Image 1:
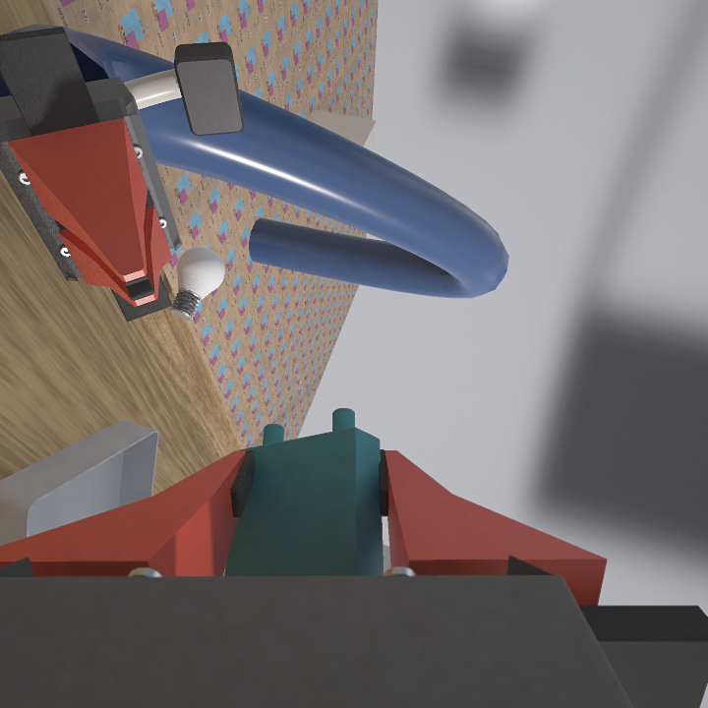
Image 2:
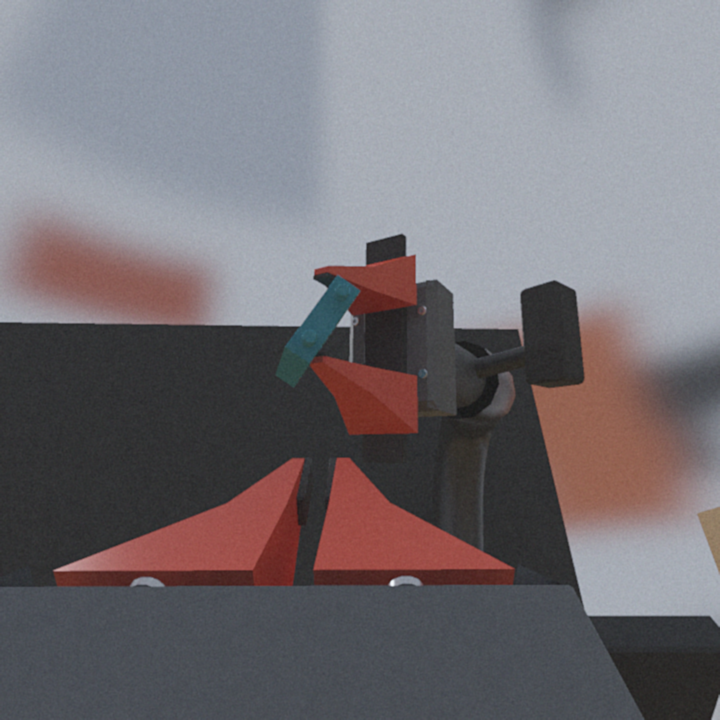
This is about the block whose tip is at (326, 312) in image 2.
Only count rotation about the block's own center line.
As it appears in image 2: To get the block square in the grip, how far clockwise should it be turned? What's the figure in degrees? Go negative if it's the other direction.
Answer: -32

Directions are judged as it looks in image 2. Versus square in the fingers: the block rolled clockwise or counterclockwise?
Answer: Clockwise

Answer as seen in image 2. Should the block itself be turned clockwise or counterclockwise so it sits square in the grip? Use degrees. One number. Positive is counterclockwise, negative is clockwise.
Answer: +32
